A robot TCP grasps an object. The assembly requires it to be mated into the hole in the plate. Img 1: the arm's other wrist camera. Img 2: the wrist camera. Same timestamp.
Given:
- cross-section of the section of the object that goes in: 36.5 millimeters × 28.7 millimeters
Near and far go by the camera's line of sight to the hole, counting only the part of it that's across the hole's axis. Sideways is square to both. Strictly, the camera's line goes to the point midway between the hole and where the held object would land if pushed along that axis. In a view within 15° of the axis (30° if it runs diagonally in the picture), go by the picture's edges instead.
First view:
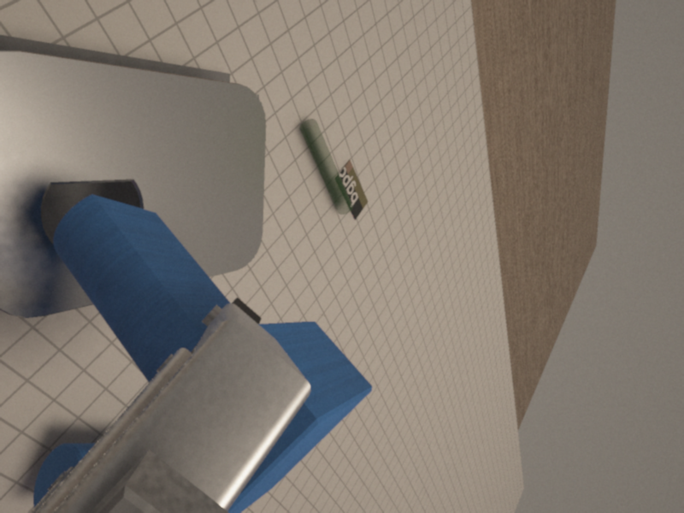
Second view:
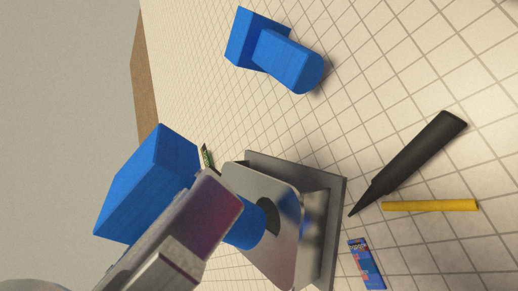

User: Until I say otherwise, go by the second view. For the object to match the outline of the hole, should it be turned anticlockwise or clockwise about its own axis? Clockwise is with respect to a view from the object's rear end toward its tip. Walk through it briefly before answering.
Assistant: Across its tip, its midline runs from (239, 237) to (261, 216)
Matched to the hole, that would run from (242, 242) to (258, 213)
So it's rolled about 24° clockwise
Answer: anticlockwise
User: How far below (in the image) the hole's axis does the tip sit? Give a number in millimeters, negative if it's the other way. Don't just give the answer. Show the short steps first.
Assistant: Tip at (250, 227), hole at (265, 217)
Gap along the axis ≈ 22.5 mm
Pushed straight in, it lands at (271, 221)
Its miss has a component of 4.7 px toward the bottom of the picture
Scale that way ≈ 1.16 px/mm
Offset = 4.7 / 1.16 = 4.1 mm
Answer: 4.1
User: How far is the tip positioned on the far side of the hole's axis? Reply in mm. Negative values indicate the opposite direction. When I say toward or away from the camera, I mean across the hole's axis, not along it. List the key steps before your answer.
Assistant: The second view: tip at (250, 227), hole at (265, 217)
The first view: tip at (106, 223), hole at (96, 211)
Let g be the gap along the axis, d the offset away from the second view's camera, and s the offset downward in the second view
s ≈ 4.0 mm
In the second view it looks 14.2 mm out along the axis: 0.8 g + 0.6 d - 0.01 s = 14.2
In the first view it looks 3.1 mm across the axis (down is positive): -0.83 d - 0.56 s = 3.1
Solving: g = 22.6 mm, d = -6.4 mm
Answer: -6.4
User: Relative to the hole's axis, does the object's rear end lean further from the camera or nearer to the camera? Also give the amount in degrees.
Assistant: nearer, 16°
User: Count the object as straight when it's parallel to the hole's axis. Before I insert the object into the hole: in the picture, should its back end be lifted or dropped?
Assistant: Dropped
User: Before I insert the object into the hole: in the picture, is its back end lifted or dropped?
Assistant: Lifted
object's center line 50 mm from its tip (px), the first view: (187, 328)
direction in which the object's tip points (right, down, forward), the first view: [-0.66, -0.69, 0.30]
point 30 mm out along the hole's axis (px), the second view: (237, 225)
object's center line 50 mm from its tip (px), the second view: (202, 204)
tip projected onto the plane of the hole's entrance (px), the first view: (76, 213)
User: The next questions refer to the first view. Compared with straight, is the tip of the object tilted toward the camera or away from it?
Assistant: The tip is tilted 18° toward the camera.
